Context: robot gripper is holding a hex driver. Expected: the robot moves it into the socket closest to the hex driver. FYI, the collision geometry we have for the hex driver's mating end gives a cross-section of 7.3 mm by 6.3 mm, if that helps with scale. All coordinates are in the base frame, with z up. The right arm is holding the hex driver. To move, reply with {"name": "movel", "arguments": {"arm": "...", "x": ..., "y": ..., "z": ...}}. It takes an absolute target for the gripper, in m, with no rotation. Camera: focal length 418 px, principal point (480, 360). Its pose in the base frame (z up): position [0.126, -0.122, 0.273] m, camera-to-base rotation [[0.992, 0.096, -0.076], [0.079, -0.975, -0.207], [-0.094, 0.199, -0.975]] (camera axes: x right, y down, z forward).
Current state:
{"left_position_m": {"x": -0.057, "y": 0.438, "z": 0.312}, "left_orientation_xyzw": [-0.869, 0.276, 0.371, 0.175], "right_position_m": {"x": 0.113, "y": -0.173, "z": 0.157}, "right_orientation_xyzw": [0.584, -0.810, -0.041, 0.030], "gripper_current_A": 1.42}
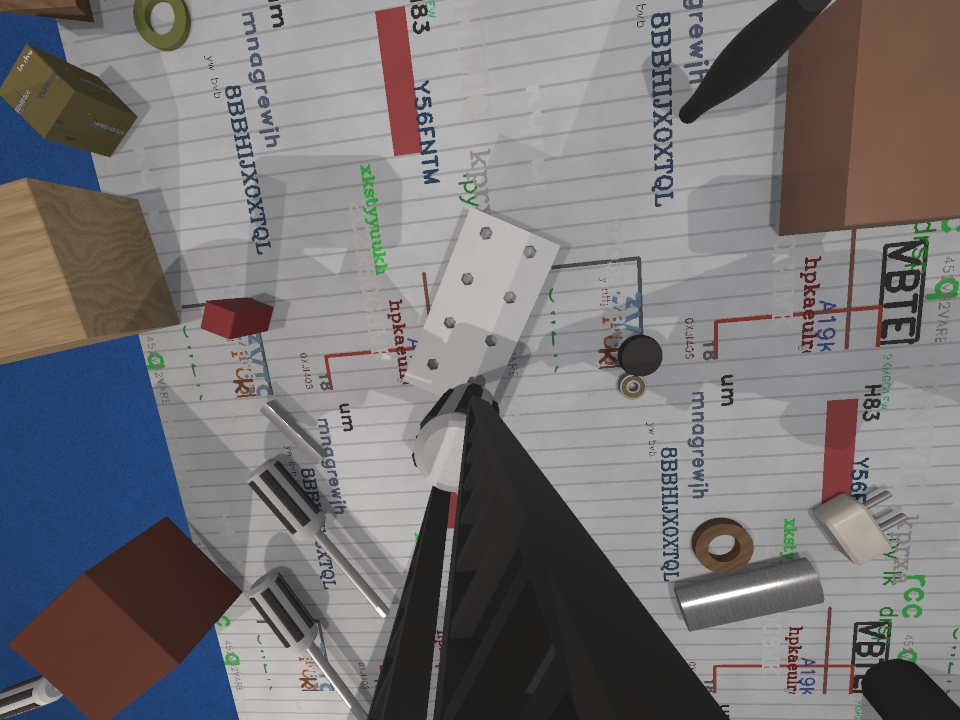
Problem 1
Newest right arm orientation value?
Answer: [0.584, -0.810, -0.041, 0.030]
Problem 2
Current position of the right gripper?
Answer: {"x": 0.113, "y": -0.173, "z": 0.157}
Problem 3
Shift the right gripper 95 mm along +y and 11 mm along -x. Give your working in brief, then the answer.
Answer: Now at {"x": 0.113, "y": -0.173, "z": 0.157}
Move by {"x": -0.011, "y": 0.095, "z": 0.000}
x: 0.113 - 0.011 = 0.102
y: -0.173 + 0.095 = -0.078
z: 0.157 + 0.000 = 0.157
Final answer: {"name": "movel", "arguments": {"arm": "right", "x": 0.102, "y": -0.078, "z": 0.157}}
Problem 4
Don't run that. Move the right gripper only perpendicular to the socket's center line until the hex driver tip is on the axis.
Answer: {"name": "movel", "arguments": {"arm": "right", "x": 0.109, "y": -0.175, "z": 0.157}}
